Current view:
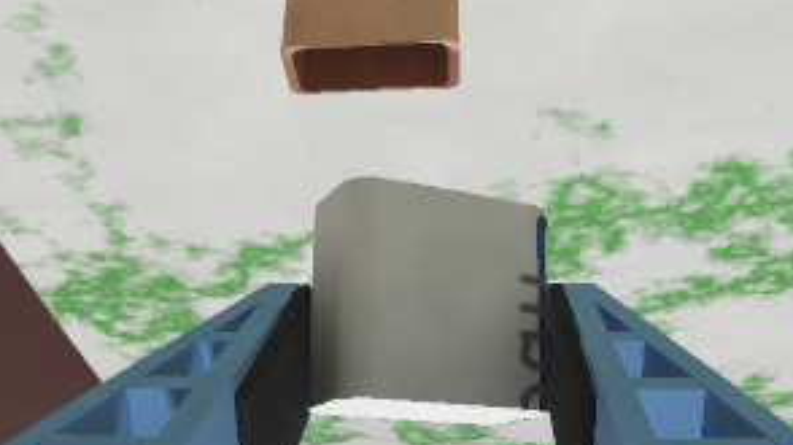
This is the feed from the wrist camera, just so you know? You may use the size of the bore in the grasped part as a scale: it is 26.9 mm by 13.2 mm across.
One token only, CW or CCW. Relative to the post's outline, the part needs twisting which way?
CCW

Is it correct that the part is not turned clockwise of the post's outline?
No

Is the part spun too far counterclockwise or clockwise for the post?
Clockwise

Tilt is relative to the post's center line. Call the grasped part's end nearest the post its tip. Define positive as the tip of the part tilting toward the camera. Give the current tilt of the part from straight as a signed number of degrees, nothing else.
9

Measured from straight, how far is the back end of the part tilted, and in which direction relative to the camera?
9°, away from the camera

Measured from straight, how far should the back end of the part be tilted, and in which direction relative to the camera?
9°, toward the camera

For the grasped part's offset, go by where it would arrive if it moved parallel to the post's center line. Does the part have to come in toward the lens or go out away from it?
in

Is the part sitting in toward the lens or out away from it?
out

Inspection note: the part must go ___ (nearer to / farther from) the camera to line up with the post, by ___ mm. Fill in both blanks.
Nearer to, 6.8 mm

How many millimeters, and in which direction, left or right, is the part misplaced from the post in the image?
8.8 mm, right

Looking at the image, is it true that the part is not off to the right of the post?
No

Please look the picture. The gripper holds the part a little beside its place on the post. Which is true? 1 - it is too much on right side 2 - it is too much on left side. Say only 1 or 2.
1

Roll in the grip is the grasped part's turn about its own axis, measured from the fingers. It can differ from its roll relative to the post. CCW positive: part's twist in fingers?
-28°

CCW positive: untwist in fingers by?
+28°
